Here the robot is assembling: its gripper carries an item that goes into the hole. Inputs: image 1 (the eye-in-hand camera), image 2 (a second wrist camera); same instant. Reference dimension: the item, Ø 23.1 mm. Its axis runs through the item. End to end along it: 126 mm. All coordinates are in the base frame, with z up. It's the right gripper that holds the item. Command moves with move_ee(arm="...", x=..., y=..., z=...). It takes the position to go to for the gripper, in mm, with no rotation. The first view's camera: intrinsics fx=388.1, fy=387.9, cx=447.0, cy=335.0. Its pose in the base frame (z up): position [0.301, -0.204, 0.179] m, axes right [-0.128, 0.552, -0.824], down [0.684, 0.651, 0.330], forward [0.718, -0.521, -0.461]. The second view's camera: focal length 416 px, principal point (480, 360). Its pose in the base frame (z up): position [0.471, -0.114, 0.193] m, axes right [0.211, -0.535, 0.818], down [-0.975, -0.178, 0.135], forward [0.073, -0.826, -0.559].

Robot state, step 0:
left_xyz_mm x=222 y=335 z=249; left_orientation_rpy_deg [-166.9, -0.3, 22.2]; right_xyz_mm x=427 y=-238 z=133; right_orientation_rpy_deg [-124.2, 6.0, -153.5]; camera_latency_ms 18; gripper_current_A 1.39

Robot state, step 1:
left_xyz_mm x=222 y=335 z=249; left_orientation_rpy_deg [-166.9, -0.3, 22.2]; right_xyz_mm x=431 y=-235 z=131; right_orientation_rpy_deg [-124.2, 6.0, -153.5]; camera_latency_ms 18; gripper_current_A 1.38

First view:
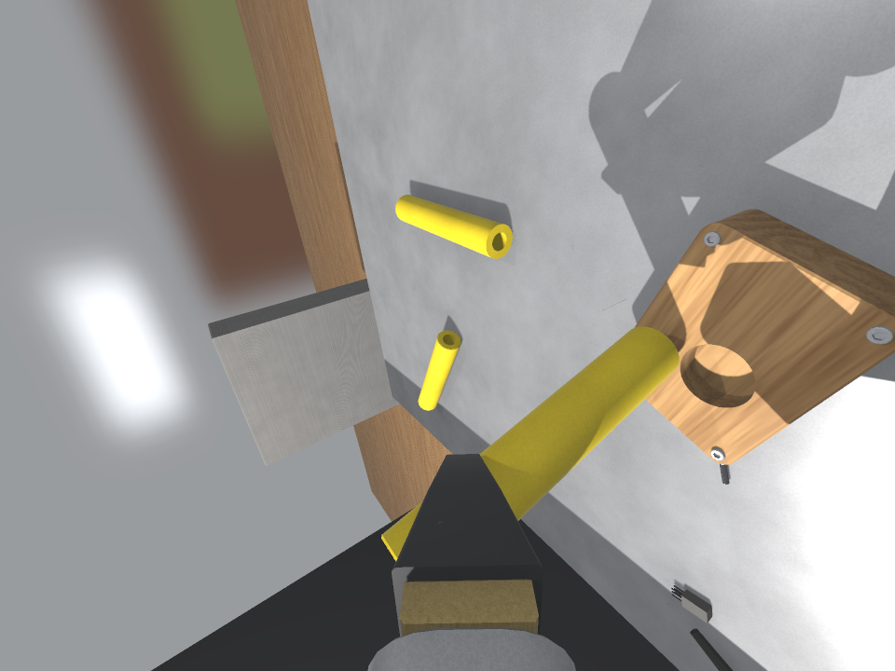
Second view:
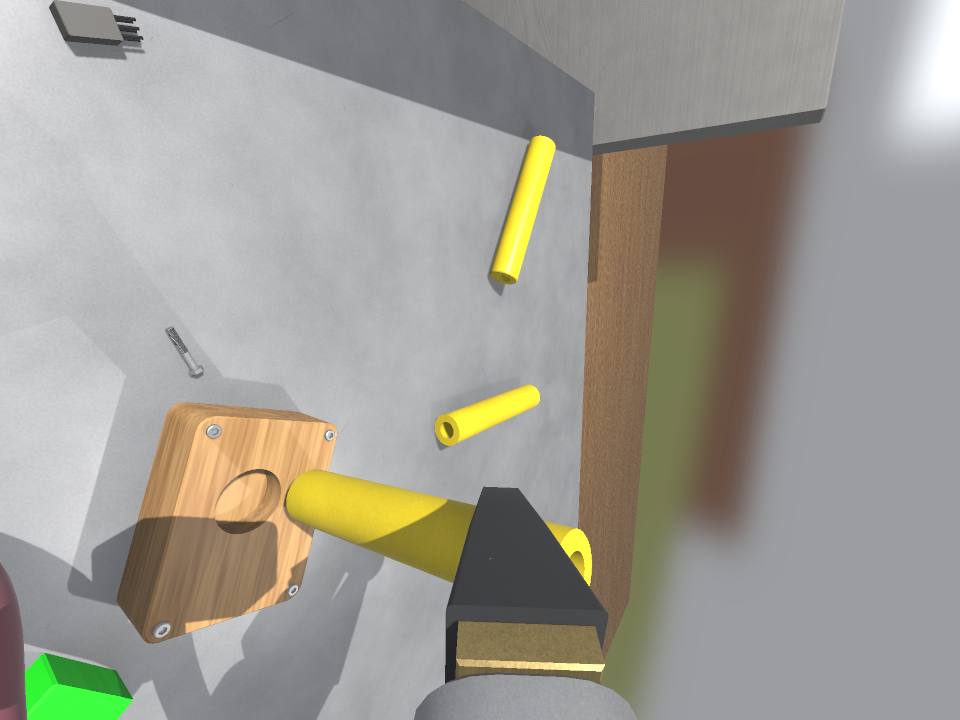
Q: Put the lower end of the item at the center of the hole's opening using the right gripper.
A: move_ee(arm="right", x=428, y=-213, z=122)
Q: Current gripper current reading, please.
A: 1.38 A
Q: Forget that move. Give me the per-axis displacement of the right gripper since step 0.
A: x=4 y=3 z=-2
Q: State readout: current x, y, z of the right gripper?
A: x=431 y=-235 z=131
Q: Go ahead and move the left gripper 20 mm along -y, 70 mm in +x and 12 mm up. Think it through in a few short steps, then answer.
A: Now at x=222 y=335 z=249
Move by x=70 y=-20 z=12
x: 222 + 70 = 292
y: 335 - 20 = 315
z: 249 + 12 = 261
Answer: move_ee(arm="left", x=292, y=315, z=261)
